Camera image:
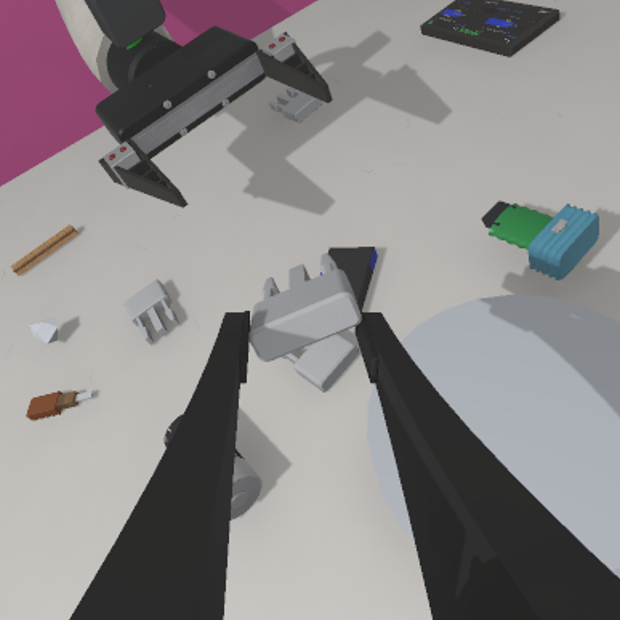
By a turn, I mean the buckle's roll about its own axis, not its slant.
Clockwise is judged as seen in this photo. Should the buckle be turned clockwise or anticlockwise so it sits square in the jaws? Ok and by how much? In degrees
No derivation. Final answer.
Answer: Clockwise, 25°
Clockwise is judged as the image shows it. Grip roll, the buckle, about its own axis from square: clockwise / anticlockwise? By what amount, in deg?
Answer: Anticlockwise, 25°
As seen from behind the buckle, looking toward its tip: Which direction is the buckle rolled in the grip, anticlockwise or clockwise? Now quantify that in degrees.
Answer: Anticlockwise, 25°
